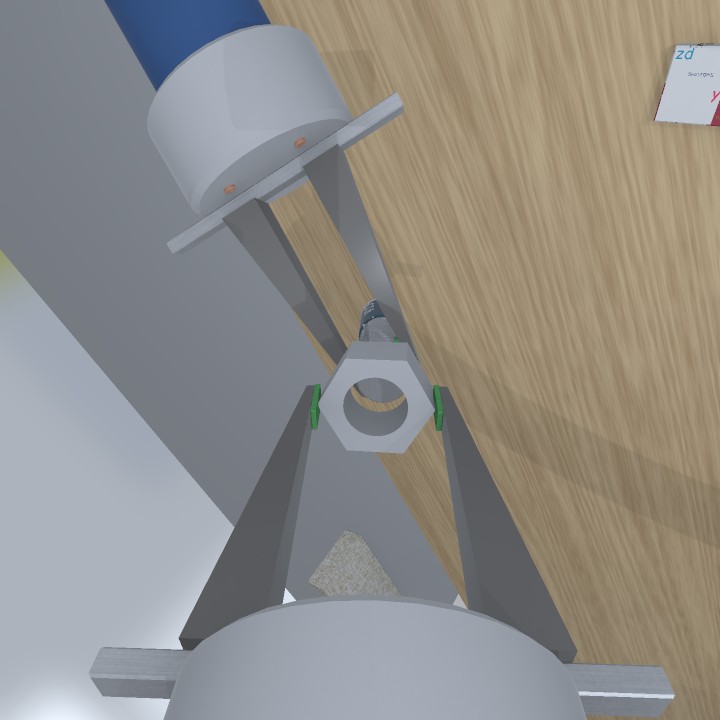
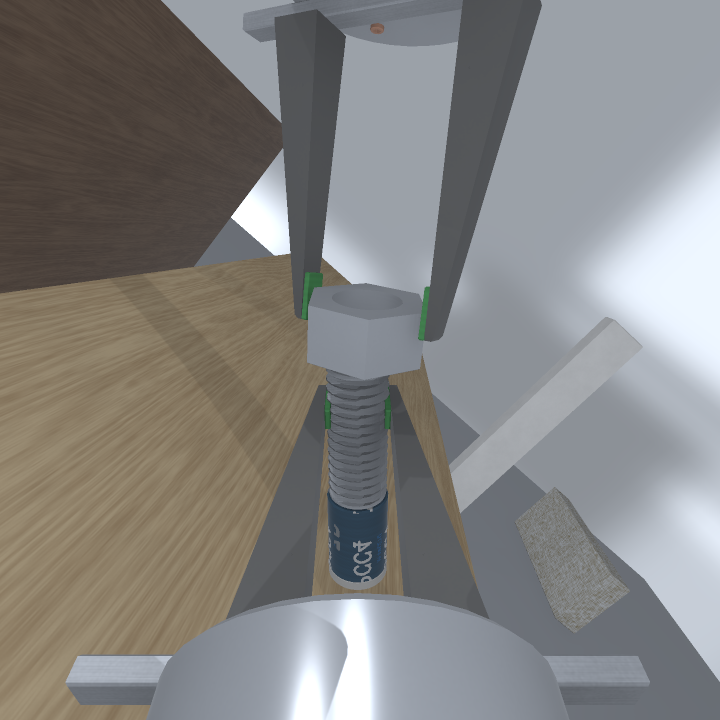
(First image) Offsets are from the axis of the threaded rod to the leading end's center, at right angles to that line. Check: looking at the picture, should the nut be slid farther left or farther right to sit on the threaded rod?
Farther right
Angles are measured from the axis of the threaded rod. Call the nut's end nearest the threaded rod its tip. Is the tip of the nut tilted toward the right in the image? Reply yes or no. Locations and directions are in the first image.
yes
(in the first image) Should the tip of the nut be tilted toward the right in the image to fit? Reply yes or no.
no
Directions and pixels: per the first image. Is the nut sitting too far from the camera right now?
Yes
